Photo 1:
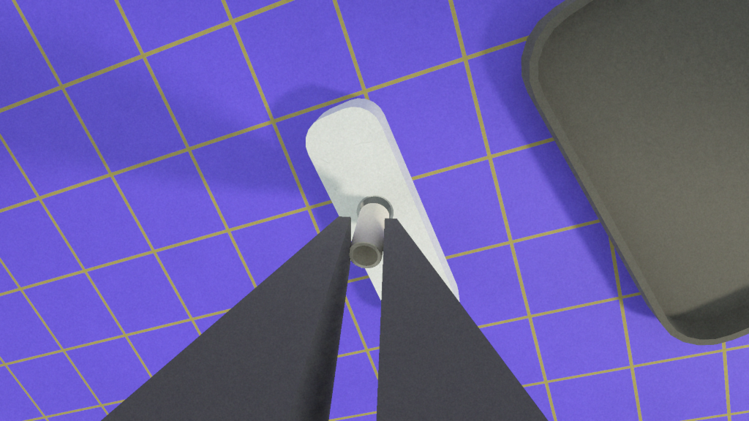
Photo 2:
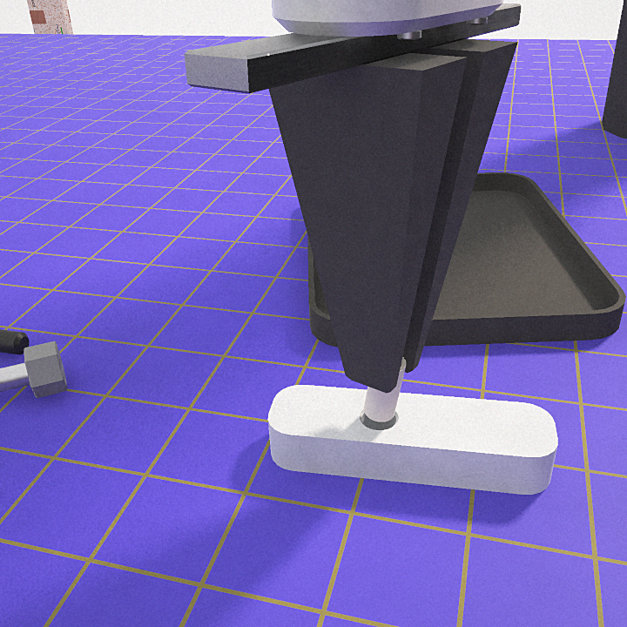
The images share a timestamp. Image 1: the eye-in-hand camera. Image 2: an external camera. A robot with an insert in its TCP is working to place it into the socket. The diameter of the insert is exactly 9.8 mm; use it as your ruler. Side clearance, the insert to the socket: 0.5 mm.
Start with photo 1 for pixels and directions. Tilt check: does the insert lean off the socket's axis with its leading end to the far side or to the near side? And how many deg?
10 degrees to the near side

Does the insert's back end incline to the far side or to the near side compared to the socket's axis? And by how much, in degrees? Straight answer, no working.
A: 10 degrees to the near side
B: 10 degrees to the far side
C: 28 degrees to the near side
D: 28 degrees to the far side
B

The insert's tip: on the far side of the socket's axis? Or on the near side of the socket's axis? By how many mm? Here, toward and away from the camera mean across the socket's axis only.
0.0 mm
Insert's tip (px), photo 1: (374, 215)
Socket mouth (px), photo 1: (375, 212)
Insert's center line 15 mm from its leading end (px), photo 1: (367, 243)
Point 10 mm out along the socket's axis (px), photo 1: (372, 225)
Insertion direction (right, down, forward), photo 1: [0.09, -0.39, 0.92]
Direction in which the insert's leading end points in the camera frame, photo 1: [0.13, -0.54, 0.83]
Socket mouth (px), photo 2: (379, 417)
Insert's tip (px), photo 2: (379, 410)
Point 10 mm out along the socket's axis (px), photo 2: (379, 392)
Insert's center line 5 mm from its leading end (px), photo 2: (381, 399)
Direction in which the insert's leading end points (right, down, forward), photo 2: [-0.09, 0.78, 0.62]
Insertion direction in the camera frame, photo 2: [0.04, 0.85, 0.52]
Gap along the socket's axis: 2.8 mm
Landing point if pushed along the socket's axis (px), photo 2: (379, 417)
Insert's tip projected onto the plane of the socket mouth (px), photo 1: (375, 212)

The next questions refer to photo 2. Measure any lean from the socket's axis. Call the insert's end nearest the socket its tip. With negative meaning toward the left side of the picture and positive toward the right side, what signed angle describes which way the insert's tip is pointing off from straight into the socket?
-8°
